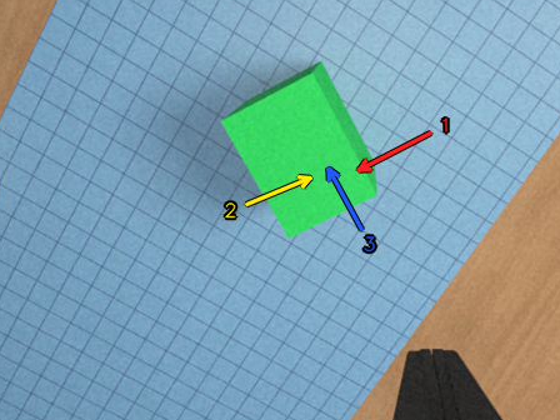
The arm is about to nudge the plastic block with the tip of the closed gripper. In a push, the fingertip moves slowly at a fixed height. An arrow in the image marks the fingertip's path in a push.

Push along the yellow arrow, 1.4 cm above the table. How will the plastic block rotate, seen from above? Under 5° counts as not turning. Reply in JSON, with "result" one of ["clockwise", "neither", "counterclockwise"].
{"result": "counterclockwise"}
